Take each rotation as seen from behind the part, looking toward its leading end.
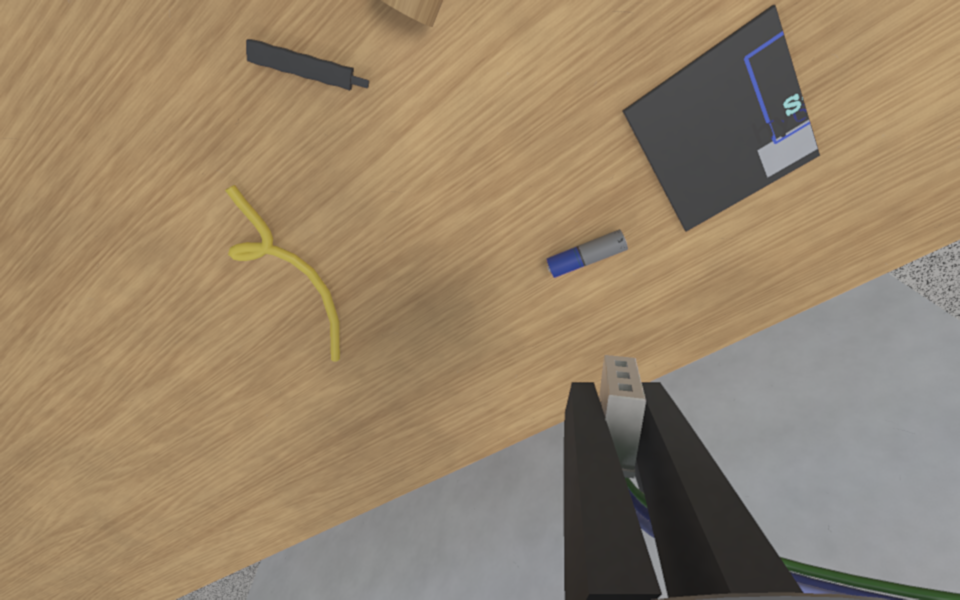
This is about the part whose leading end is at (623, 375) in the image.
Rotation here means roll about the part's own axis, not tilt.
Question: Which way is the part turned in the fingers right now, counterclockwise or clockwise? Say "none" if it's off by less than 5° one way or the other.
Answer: counterclockwise
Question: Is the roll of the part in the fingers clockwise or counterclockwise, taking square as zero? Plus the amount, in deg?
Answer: counterclockwise, 12°
